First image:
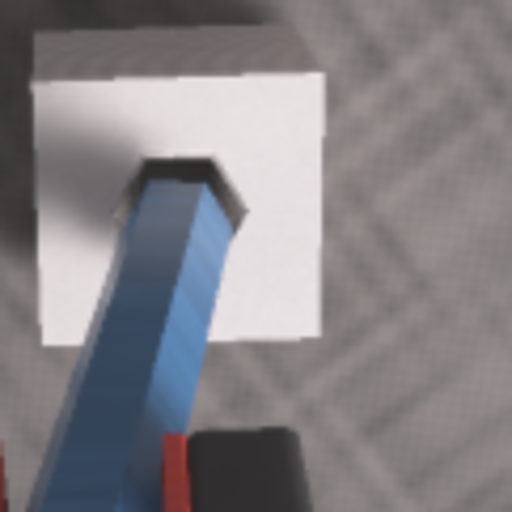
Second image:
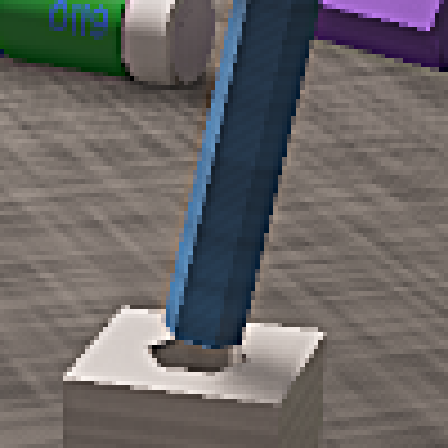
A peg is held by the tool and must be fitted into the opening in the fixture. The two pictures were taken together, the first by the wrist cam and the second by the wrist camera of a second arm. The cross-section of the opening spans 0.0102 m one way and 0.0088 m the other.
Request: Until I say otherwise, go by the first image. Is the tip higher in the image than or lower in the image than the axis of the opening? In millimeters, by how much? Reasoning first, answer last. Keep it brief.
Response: Tip at (178, 226), opening at (179, 213)
Gap along the axis ≈ 1.8 mm
Pushed straight in, it lands at (176, 221)
Its miss has a component of 8.1 px toward the bottom of the picture
Scale that way ≈ 12.43 px/mm
Offset = 8.1 / 12.43 = 0.7 mm
Answer: 0.7 mm lower
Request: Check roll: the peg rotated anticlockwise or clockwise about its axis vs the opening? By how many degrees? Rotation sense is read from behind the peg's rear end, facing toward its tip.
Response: 0°
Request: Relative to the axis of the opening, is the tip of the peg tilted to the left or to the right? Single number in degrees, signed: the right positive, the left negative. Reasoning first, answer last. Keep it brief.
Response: Tip at (178, 226)
30 mm back along its center line: (129, 394)
If it were straight, that would be at (202, 339)
The difference has a component of 71.1 px to the left
At about 14.91 px/mm, that's 71.1 / 14.91 = 4.8 mm
Its rear end leans asin(4.8 / 30) = 9° that way, so its tip points to the right
Answer: 9
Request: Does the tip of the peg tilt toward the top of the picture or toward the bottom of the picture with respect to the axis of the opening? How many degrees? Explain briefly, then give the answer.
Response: Tip at (178, 226)
30 mm back along its center line: (129, 394)
If it were straight, that would be at (202, 339)
The difference has a component of 57.5 px toward the bottom of the picture
At about 14.41 px/mm, that's 57.5 / 14.41 = 4.0 mm
Its rear end leans asin(4.0 / 30) = 8° that way, so its tip points toward the top of the picture
Answer: 8° up
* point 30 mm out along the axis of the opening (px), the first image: (203, 322)
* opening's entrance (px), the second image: (197, 353)
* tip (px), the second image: (201, 336)
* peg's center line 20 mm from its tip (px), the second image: (242, 153)
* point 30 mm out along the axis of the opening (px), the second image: (204, 76)
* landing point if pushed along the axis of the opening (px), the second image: (201, 352)
